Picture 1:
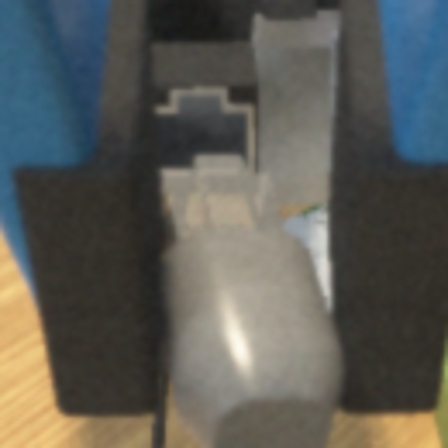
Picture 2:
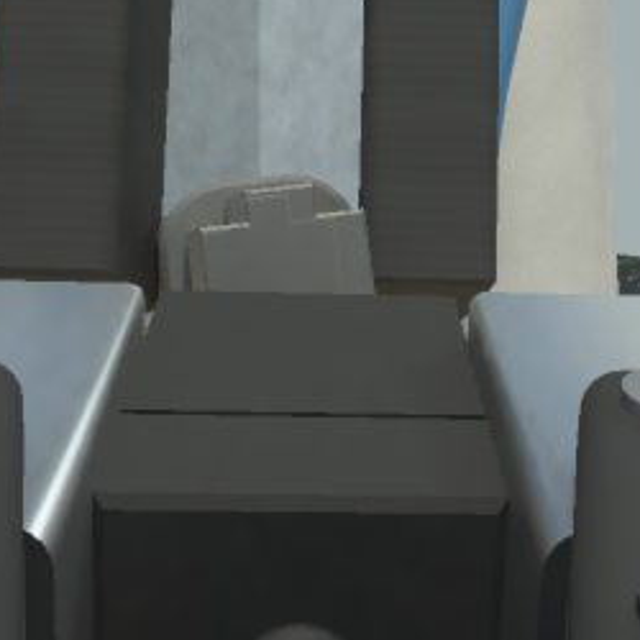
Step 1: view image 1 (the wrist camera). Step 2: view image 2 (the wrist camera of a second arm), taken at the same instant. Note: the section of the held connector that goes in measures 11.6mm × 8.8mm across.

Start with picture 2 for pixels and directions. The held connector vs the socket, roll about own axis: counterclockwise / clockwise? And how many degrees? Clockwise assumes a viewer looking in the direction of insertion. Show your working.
Across its tip, its midline runs from [280, 202] to [296, 329]
Matched to the socket, that would run from [288, 202] to [288, 330]
So it's rolled about 7° clockwise
Answer: clockwise, 7°

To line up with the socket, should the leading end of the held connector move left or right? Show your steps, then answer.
Tip at [288, 266], socket at [305, 420]
Gap along the axis ≈ 25.0 mm
Pushed straight in, it lands at [278, 406]
Its miss has a component of 28.0 px left
Scale that way ≈ 19.14 px/mm
Offset = 28.0 / 19.14 = 1.5 mm
Answer: right

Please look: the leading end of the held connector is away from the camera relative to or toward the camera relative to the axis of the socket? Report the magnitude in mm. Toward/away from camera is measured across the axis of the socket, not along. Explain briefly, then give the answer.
Picture 2: tip at [288, 266], socket at [305, 420]
Picture 1: tip at [212, 196], socket at [200, 140]
Let g be the gap along the axis, d the offset away from picture 2's camera, and s the offset to the right in picture 2
s ≈ -1.5 mm
In picture 2 it looks 10.5 mm out along the axis: 0.39 g - 0.92 d - 0.02 s = 10.5
In picture 1 it looks 5.9 mm out along the axis: 0.27 g + 0.96 d + 0.07 s = 5.9
Solving: g = 25.0 mm, d = -0.8 mm
Answer: toward, 0.8 mm

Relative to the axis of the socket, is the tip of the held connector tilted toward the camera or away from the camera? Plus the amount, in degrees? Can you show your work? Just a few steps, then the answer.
Tip at [288, 266]
30 mm back along its center line: [246, 266]
If it were straight, that would be at [295, 166]
The difference has a component of 97.3 px away from the camera
At about 10.89 px/mm, that's 97.3 / 10.89 = 8.9 mm
Its tail end leans asin(8.9 / 30) = 17° that way, so its tip points toward the camera
Answer: toward, 17°

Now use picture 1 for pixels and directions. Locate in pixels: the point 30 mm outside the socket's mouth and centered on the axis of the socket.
[198, 218]

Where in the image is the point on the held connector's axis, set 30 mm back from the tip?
[258, 380]

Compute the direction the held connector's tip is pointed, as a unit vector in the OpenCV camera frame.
[-0.16, -0.72, 0.67]

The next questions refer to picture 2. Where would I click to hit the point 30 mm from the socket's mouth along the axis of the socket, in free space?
[309, 256]

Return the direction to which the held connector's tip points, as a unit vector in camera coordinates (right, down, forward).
[0.22, -0.02, -0.97]

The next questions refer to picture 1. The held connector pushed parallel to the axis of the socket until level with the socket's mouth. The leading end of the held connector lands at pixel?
[211, 134]
